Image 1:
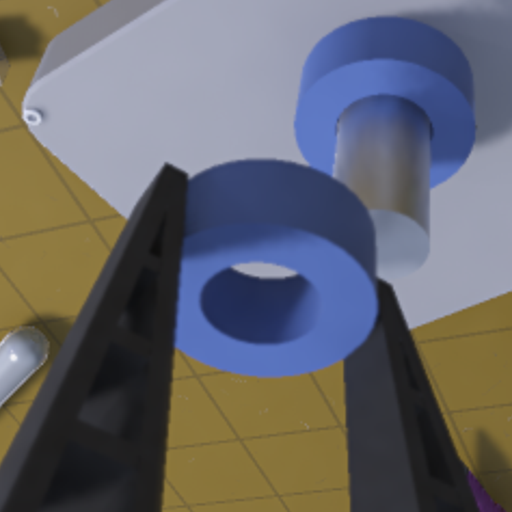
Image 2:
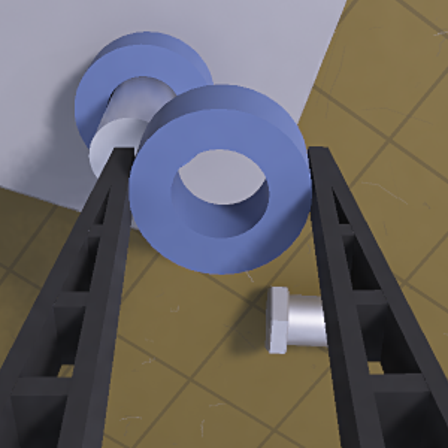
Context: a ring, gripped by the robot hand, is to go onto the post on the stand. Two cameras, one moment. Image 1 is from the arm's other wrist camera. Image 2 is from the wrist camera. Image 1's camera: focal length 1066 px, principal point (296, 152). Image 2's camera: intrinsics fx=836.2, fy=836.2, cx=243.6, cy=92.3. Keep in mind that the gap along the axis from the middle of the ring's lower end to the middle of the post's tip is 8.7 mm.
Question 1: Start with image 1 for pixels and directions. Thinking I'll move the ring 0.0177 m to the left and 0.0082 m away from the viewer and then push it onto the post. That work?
No. That move goes the wrong way. Tilt the ring's back end 2° to the left, pivoting on its leading end. Move the ring 0.0177 m to the right and 0.0082 m away from the viewer. Then slide it straight on.
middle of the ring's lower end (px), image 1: (267, 238)
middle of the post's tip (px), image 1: (377, 246)
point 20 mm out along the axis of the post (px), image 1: (372, 341)
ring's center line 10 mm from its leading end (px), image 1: (262, 286)
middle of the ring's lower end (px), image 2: (222, 163)
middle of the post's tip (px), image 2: (130, 156)
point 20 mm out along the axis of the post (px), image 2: (118, 196)
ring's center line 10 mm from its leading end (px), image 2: (220, 185)
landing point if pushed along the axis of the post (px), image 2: (223, 148)
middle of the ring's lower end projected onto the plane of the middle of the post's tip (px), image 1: (274, 199)
